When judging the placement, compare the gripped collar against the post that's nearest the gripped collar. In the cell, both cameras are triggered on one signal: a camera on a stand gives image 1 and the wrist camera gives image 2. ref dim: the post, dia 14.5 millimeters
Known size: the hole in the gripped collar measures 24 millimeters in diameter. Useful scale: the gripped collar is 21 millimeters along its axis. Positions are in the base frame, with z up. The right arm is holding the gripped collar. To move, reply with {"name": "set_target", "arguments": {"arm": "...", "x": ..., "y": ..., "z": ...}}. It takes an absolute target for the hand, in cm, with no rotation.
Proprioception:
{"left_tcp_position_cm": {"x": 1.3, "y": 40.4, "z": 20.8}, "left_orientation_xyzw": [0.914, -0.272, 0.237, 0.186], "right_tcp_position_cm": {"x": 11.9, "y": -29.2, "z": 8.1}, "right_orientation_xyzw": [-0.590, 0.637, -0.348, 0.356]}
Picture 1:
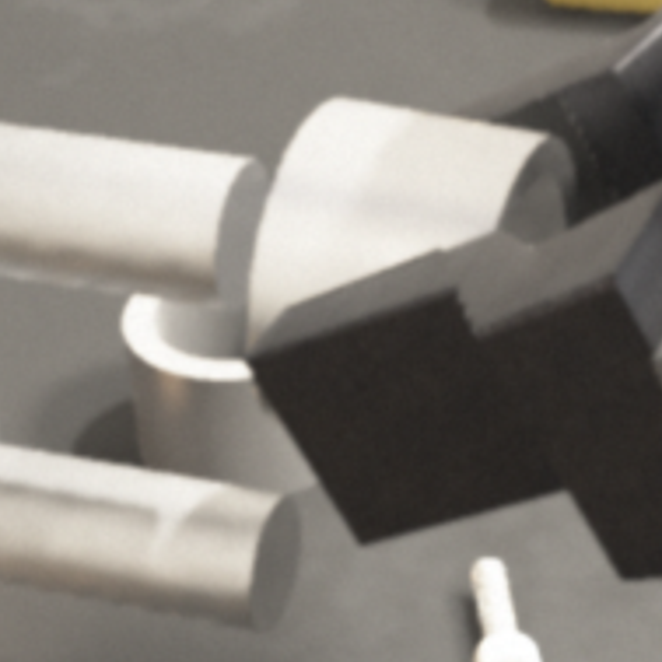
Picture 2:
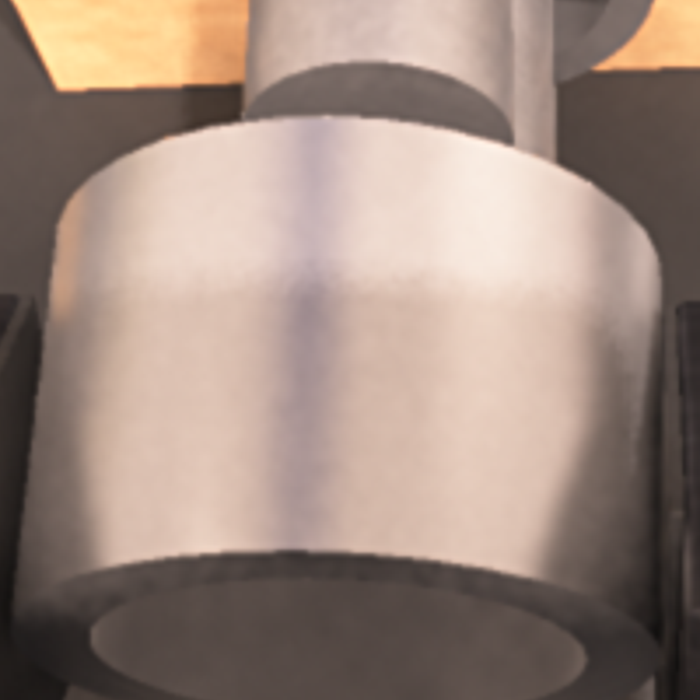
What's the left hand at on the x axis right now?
1.3 cm
